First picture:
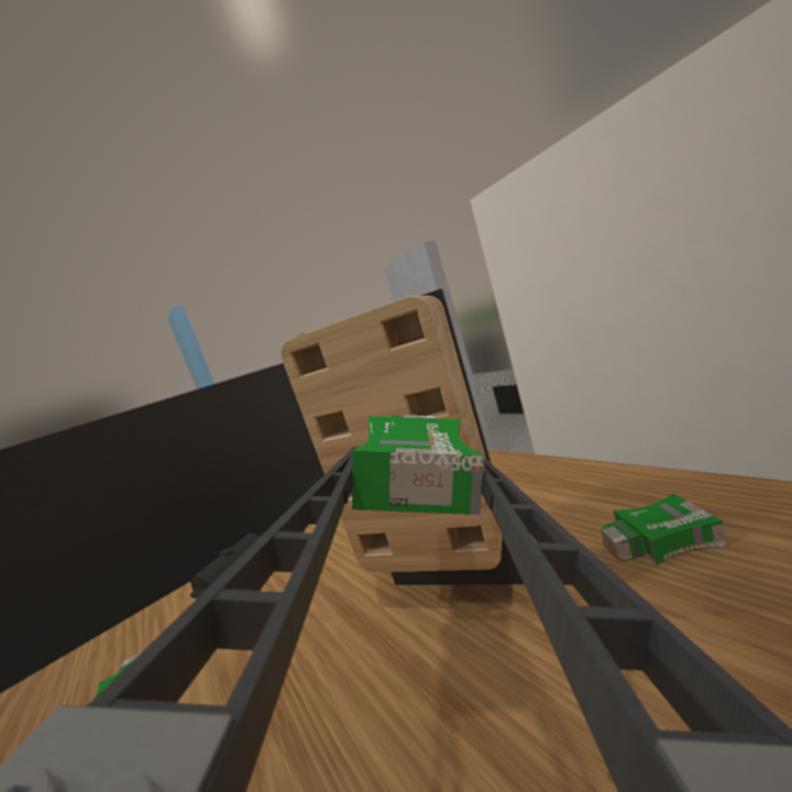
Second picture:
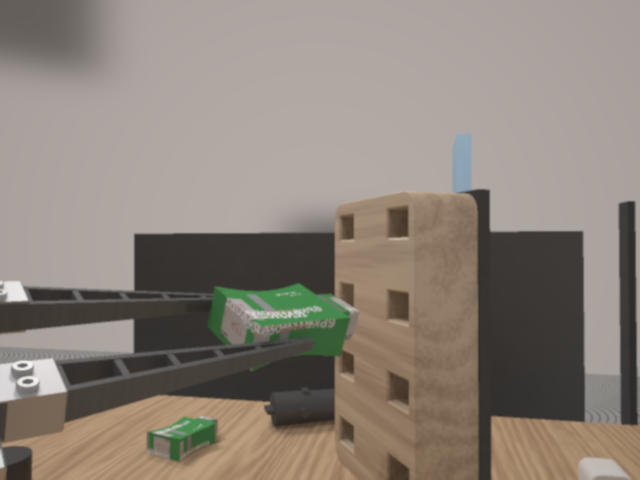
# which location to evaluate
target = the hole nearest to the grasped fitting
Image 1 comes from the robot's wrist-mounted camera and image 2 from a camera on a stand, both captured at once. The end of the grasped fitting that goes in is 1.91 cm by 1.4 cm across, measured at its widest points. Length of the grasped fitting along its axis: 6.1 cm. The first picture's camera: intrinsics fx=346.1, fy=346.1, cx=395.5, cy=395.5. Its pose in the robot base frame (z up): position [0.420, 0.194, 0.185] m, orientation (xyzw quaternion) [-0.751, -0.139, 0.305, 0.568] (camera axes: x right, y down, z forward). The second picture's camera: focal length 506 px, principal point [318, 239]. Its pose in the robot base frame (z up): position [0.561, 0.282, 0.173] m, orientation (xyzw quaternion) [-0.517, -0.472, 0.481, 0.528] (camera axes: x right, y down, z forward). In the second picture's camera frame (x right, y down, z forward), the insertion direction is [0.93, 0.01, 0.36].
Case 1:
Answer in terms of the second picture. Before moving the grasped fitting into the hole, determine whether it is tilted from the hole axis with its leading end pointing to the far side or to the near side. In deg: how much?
far side, 18°
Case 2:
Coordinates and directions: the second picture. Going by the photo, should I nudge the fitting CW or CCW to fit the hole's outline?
Nudge it 19° CCW.
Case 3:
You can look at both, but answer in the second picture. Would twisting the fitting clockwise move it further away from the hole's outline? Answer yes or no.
Yes
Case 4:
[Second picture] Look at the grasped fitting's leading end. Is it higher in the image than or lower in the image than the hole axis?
lower
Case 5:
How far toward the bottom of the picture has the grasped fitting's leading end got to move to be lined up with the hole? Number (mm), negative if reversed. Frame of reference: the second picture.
-2.9
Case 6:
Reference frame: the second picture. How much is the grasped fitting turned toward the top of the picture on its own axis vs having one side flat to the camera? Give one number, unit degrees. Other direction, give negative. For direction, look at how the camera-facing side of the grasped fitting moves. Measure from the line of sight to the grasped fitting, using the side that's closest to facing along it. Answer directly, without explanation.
-29
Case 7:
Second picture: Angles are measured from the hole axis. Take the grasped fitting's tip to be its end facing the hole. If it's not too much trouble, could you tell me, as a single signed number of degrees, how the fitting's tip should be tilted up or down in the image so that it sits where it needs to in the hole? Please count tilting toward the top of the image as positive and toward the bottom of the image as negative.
-2°
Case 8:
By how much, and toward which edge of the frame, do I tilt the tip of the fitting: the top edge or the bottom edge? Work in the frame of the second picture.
2° toward the bottom edge
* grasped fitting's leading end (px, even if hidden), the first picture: [413, 428]
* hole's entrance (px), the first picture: [425, 405]
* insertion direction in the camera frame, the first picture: [0.33, -0.27, 0.91]
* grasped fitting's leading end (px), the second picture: [346, 315]
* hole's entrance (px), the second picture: [397, 307]
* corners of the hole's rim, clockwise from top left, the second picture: [387, 290], [407, 293], [407, 324], [387, 319]
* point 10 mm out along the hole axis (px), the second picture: [379, 307]
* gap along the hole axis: 27.4 mm
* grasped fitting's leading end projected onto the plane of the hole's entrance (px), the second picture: [397, 313]
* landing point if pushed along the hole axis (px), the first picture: [427, 410]
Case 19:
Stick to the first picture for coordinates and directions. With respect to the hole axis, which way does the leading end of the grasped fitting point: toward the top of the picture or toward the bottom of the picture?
down
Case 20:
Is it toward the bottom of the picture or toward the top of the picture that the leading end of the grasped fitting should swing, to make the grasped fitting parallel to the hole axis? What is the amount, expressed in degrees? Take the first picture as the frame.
up, 6°
